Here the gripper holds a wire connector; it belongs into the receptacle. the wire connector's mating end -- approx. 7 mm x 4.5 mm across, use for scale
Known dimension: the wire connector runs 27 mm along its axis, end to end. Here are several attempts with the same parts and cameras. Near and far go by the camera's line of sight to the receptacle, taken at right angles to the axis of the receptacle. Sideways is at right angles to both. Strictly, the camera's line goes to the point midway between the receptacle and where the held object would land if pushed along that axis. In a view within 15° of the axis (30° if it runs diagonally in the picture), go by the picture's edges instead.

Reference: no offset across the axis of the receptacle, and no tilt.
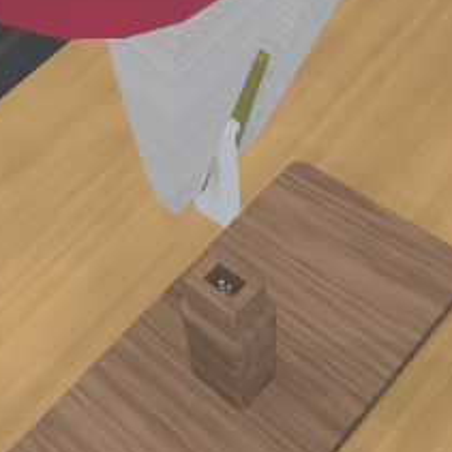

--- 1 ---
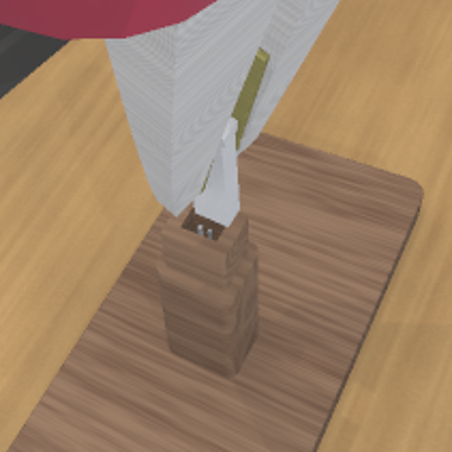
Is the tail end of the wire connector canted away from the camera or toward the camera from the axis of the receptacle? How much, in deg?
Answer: Toward, 2.8°
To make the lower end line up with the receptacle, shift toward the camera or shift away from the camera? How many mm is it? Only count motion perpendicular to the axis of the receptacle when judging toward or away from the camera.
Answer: Away, 0.8 mm
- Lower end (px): [217, 211]

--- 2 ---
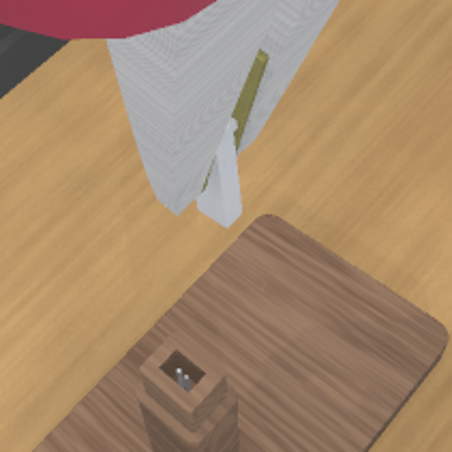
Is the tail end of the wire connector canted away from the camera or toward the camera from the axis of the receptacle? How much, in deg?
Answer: Away, 2.6°
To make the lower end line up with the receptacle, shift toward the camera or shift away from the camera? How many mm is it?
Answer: Toward, 20.5 mm
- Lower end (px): [220, 212]

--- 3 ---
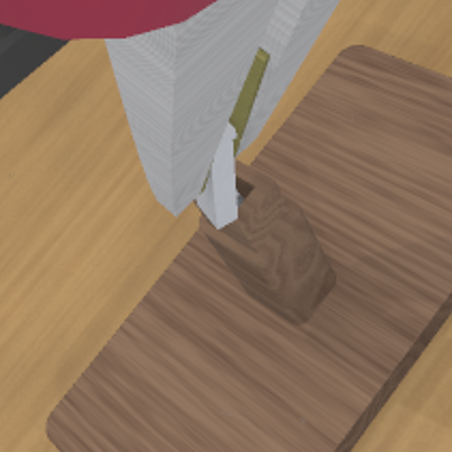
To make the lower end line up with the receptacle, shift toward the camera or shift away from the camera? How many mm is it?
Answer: Away, 3.5 mm
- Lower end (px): [217, 212]

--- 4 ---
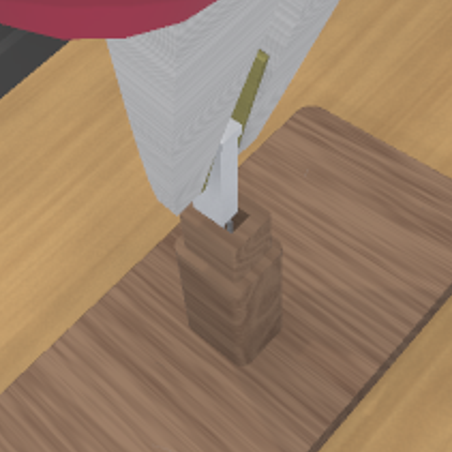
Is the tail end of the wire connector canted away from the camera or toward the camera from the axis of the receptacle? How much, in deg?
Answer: Toward, 1.7°
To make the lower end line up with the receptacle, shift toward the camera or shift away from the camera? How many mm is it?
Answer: Toward, 0.7 mm
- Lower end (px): [215, 210]
